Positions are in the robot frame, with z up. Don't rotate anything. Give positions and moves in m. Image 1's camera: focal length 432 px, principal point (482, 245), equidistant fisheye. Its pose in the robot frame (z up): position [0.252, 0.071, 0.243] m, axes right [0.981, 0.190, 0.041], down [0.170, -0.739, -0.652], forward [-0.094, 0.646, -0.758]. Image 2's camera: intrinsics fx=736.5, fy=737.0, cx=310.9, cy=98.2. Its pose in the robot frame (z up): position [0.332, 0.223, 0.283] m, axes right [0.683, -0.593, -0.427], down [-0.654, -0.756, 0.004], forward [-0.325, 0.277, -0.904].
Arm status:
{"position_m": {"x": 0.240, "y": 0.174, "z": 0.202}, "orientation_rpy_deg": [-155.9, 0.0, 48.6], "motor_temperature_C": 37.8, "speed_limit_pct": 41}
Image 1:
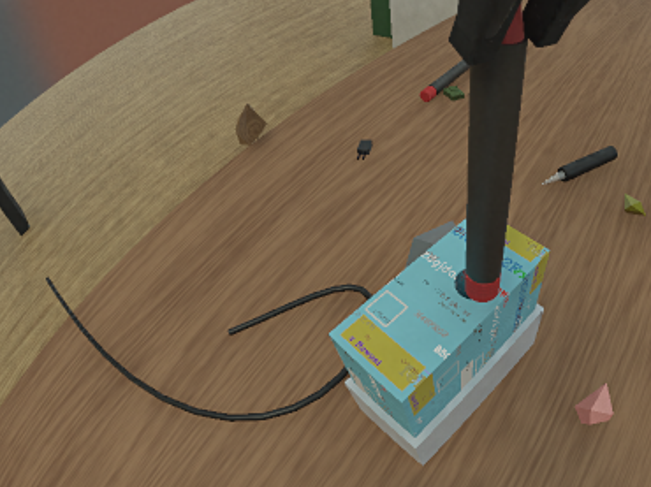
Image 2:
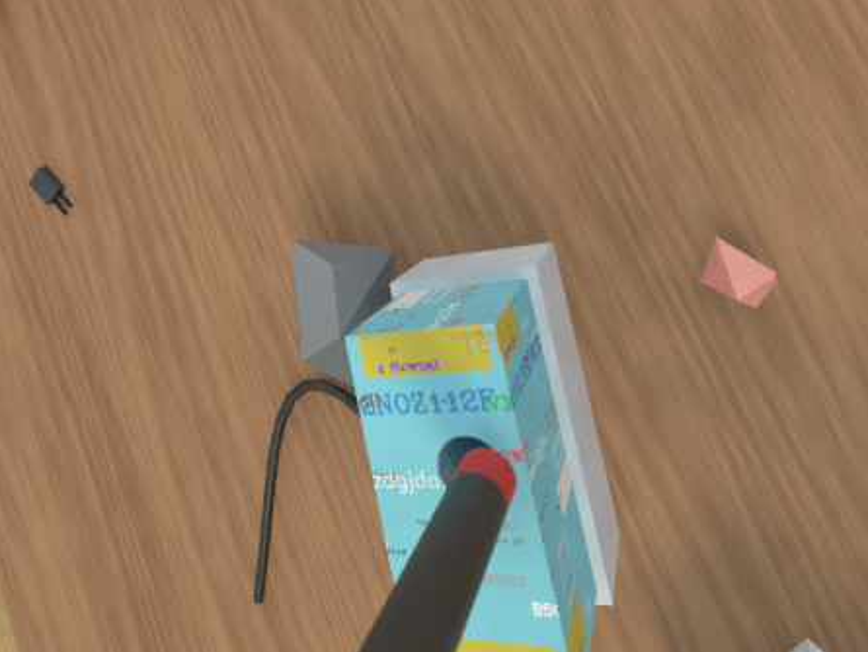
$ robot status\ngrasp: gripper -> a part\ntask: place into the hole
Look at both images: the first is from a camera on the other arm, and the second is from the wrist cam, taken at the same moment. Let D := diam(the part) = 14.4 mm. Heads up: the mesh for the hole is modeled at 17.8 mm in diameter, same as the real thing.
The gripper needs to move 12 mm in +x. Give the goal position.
{"x": 0.252, "y": 0.174, "z": 0.202}
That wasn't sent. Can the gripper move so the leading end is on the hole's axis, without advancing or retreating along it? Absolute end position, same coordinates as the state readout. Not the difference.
{"x": 0.236, "y": 0.177, "z": 0.202}
